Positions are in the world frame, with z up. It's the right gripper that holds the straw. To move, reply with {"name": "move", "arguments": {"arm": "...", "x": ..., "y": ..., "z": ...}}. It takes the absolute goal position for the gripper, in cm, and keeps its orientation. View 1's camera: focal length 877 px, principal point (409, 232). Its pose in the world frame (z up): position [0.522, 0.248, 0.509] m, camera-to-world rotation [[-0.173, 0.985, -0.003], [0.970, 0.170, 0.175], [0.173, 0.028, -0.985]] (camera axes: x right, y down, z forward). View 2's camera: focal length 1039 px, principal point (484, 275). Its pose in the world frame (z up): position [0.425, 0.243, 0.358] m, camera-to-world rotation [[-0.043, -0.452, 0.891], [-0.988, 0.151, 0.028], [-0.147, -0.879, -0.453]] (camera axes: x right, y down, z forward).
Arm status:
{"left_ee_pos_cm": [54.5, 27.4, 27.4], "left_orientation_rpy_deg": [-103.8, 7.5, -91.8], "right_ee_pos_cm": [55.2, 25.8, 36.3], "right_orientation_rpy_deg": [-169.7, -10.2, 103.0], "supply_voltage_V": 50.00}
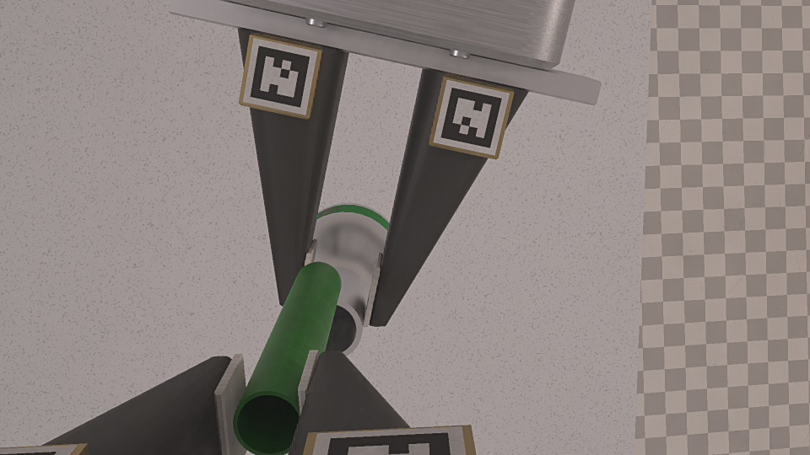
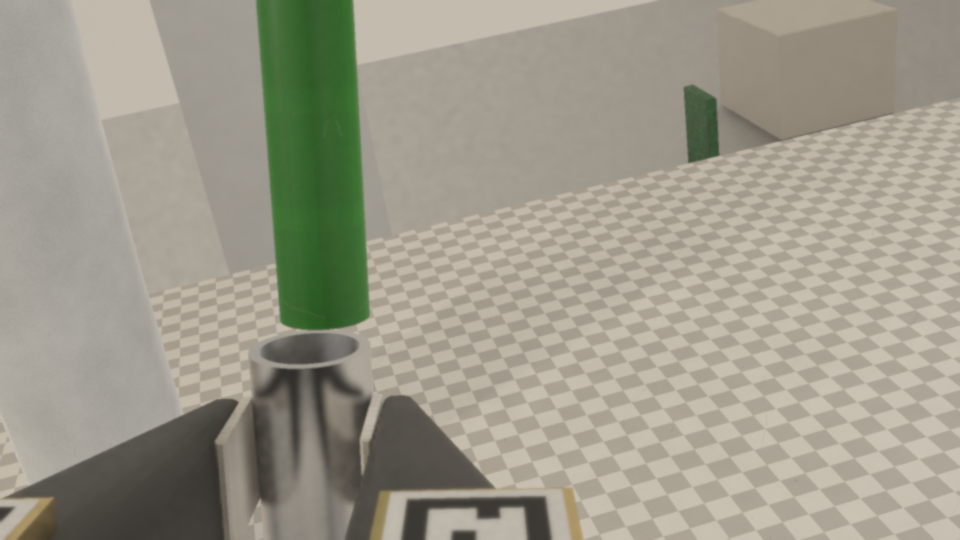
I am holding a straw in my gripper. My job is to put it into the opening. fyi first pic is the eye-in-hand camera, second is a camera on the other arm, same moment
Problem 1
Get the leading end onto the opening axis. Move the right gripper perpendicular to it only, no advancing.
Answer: {"name": "move", "arguments": {"arm": "right", "x": 56.6, "y": 26.3, "z": 36.1}}
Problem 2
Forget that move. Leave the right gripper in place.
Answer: {"name": "move", "arguments": {"arm": "right", "x": 55.2, "y": 25.8, "z": 36.3}}
